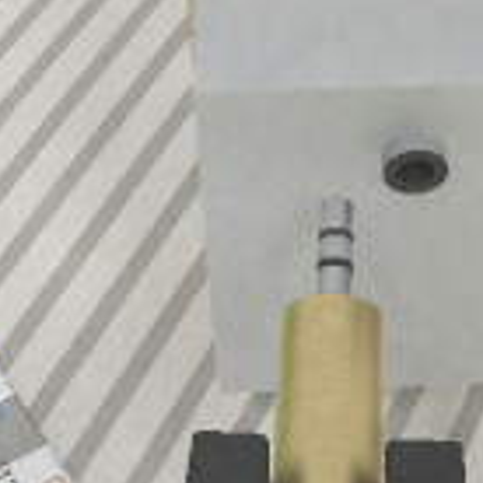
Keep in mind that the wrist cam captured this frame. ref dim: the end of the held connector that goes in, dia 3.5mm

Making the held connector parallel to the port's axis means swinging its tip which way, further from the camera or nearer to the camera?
further
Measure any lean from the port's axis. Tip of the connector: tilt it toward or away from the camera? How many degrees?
Away, 2°
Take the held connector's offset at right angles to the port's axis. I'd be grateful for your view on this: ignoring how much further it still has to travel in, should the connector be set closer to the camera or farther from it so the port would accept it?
closer
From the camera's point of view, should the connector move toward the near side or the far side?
Toward the near side.
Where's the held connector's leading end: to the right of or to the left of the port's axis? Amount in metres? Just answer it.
0.008 m left
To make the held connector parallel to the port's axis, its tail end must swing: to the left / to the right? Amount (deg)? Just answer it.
6° right
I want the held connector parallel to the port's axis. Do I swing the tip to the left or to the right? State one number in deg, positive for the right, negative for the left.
-6
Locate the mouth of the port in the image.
(415, 172)
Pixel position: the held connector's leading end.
(337, 203)
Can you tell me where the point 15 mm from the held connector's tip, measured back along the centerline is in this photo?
(332, 330)
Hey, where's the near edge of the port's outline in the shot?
(414, 160)
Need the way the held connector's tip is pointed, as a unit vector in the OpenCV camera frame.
[0.03, -0.79, 0.61]
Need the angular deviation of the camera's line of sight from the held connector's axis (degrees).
53
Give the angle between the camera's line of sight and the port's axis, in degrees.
50
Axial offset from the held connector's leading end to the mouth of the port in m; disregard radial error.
0.002 m
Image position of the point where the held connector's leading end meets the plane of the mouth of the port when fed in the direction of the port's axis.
(336, 188)
